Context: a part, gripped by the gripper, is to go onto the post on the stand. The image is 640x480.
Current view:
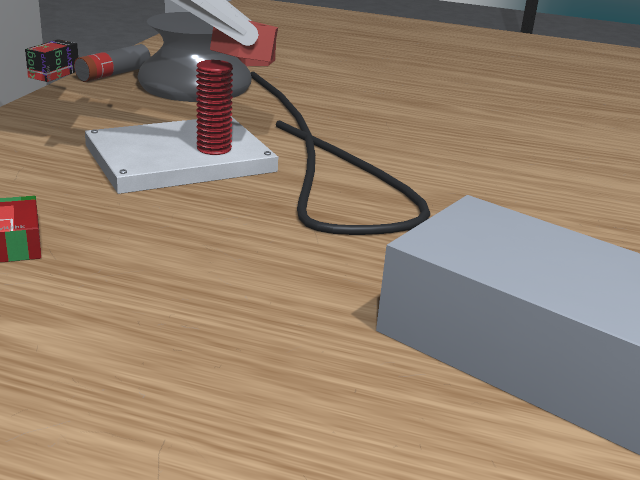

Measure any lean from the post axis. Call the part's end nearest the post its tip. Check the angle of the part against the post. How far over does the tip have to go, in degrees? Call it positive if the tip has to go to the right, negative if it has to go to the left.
+8°
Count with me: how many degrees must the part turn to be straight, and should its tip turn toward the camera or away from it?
9 degrees, away from the camera.
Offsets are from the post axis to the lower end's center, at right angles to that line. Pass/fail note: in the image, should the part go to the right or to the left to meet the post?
To the left
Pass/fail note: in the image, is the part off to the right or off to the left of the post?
Off to the right
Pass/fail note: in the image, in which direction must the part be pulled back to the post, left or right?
Left
